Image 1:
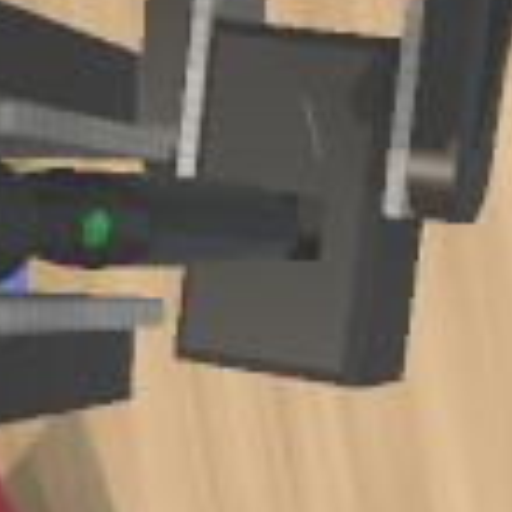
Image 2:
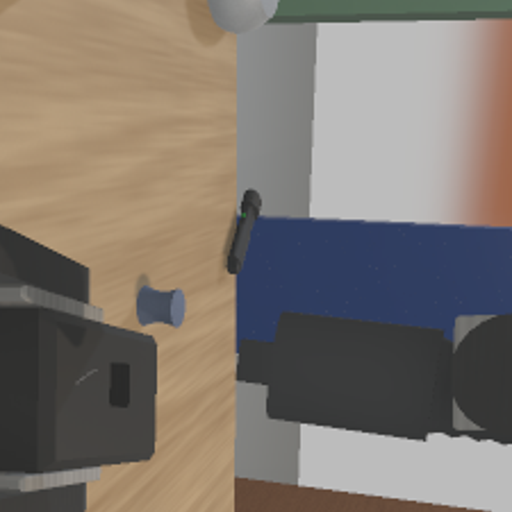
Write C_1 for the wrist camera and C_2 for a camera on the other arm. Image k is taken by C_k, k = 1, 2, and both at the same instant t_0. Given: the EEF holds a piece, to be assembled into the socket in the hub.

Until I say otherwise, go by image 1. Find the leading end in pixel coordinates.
(252, 222)
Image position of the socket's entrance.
(292, 226)
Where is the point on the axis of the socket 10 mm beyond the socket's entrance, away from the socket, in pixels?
(253, 223)
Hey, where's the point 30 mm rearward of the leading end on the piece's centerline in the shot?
(49, 218)
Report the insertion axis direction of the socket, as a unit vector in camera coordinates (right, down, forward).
[0.26, -0.06, 0.96]
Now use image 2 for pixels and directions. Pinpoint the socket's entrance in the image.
(119, 384)
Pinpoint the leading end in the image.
(242, 360)
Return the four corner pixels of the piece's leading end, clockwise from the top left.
(240, 338), (250, 341), (245, 382), (234, 380)
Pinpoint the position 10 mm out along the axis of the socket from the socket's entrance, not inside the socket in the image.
(182, 386)
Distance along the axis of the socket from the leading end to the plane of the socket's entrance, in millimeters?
19.3 mm
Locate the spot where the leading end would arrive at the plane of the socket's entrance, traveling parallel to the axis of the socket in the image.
(119, 359)
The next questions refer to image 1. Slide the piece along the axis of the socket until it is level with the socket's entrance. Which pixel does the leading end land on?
(327, 228)
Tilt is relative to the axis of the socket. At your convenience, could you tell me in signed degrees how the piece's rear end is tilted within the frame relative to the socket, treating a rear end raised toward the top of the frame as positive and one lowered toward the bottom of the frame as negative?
-2°
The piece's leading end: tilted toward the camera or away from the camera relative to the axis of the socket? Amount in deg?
toward, 6 deg
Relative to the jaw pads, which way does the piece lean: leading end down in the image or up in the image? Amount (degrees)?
up, 2 deg
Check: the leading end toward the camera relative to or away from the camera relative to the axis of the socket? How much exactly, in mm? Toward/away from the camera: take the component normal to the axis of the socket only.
toward, 3.8 mm
